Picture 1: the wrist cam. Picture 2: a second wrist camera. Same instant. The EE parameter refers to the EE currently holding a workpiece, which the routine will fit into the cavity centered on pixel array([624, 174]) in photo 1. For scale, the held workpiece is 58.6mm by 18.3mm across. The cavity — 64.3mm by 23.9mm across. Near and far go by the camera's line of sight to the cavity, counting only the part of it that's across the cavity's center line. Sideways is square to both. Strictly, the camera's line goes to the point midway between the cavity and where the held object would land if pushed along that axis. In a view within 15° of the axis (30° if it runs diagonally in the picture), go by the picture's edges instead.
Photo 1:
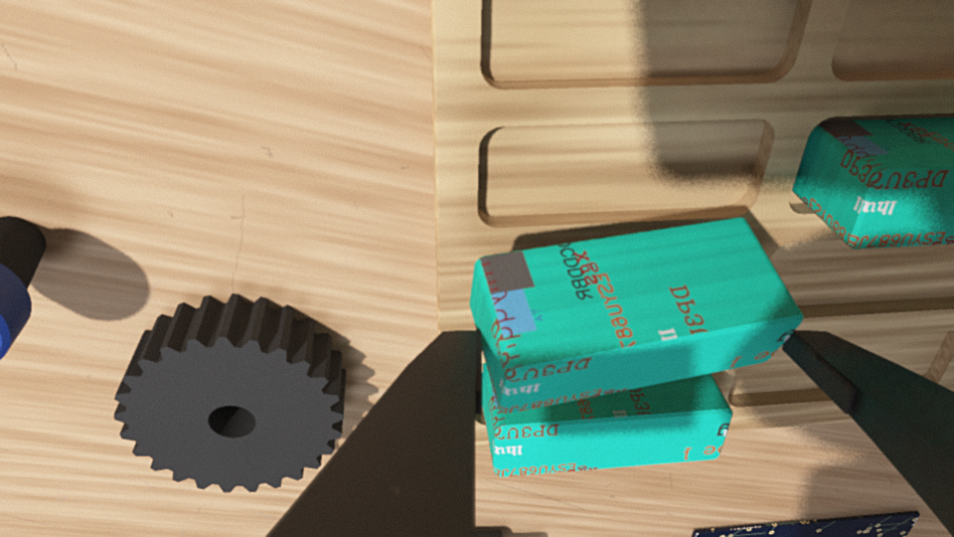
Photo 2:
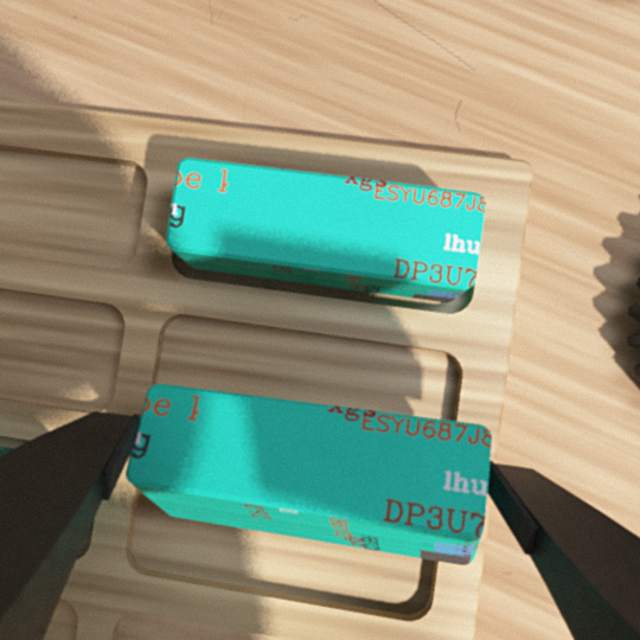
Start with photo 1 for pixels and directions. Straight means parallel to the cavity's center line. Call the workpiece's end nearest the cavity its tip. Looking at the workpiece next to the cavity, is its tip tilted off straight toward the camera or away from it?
Its tip is tilted off toward the camera.
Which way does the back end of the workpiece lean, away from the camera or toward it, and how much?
Away from the camera, 21 degrees.
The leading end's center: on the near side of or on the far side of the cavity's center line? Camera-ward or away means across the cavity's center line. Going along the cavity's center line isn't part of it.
Far side
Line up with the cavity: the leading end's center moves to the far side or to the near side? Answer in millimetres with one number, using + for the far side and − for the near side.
-7.4
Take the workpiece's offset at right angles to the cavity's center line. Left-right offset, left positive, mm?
12.1 mm
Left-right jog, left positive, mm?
-12.1 mm
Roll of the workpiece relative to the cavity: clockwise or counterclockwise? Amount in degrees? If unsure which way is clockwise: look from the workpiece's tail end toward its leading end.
0°
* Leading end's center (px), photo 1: [606, 260]
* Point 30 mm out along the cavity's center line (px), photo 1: [672, 249]
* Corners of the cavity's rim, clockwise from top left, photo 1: [478, 127], [780, 118], [752, 216], [477, 228]
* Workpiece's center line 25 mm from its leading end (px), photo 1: [651, 365]
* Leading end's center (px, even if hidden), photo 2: [319, 492]
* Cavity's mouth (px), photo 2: [281, 539]
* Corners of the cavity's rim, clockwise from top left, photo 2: [140, 458], [445, 507], [430, 625], [122, 571]
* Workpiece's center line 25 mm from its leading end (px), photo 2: [302, 454]
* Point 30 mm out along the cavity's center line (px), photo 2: [270, 572]
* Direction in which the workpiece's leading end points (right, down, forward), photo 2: [0.18, 0.43, 0.89]
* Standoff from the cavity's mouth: 14.2 mm
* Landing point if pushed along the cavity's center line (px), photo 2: [321, 483]
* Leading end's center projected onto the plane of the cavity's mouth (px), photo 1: [589, 226]
